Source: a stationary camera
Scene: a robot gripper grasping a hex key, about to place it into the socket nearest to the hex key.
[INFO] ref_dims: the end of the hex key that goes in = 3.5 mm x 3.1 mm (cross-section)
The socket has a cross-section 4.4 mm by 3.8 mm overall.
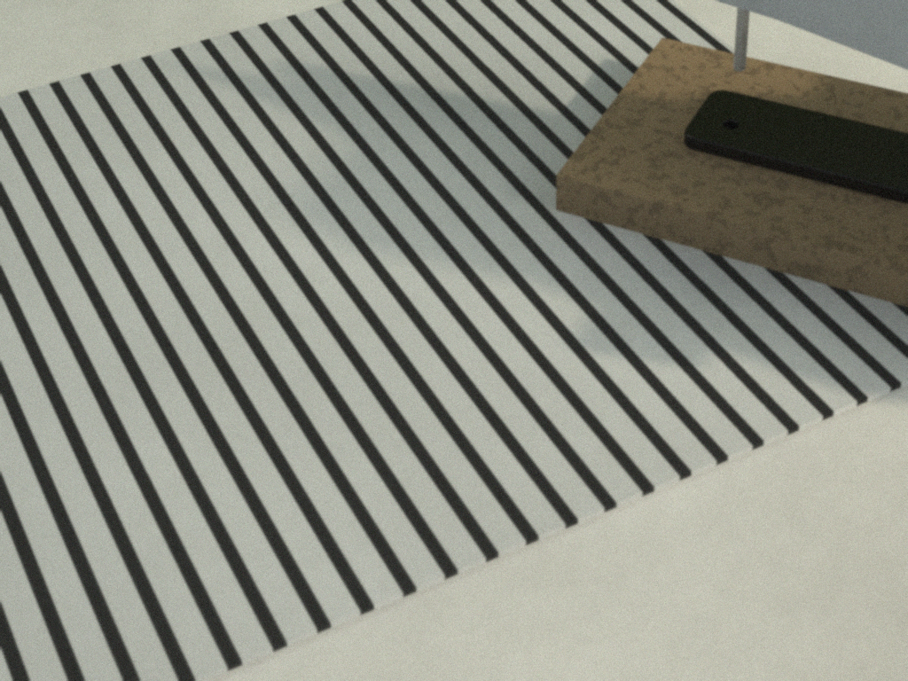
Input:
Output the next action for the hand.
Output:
Tilt the hex key's rear end 5° away from the camera, pivoting on its leading end. Turn it 4° counterclockwise, as seen from its rear end. Shift the hex key 1 mm left and 3 mm towards the camera. Then slide it straight in.
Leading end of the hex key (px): [739, 68]
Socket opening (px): [731, 124]
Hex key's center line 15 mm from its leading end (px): [742, 22]
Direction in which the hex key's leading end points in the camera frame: [0.07, 0.68, 0.73]
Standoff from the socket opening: 16 mm
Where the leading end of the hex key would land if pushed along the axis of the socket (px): [734, 118]
